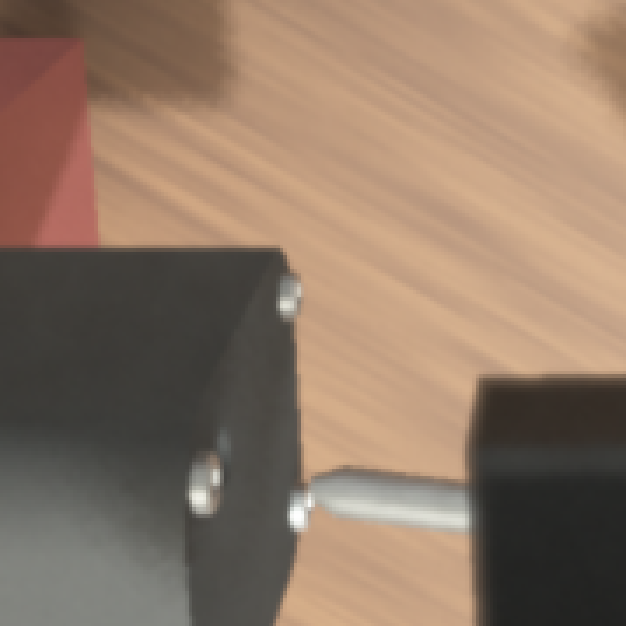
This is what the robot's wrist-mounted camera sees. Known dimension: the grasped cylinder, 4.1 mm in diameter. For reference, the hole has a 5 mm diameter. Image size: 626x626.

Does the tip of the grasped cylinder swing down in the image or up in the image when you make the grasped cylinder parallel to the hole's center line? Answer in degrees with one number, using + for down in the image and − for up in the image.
6.7
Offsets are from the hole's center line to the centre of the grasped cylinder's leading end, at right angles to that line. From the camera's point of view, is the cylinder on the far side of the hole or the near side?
The near side
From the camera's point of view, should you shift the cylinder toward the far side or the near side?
The far side
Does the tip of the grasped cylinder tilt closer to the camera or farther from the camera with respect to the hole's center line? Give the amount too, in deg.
3.1 degrees closer
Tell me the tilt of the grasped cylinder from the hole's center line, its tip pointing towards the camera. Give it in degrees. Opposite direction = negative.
3.1
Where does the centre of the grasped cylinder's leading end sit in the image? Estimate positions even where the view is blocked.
(310, 487)
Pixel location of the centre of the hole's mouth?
(224, 456)
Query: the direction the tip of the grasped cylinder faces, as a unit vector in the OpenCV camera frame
[-0.99, -0.13, 0.02]
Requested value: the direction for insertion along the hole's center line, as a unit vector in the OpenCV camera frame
[-1.00, 0.00, 0.06]
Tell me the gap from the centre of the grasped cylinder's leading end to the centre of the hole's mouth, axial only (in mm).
8.1
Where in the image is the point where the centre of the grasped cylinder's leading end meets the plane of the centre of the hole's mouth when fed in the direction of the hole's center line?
(206, 486)
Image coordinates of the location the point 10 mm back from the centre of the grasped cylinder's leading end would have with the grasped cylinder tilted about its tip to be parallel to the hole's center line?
(440, 489)
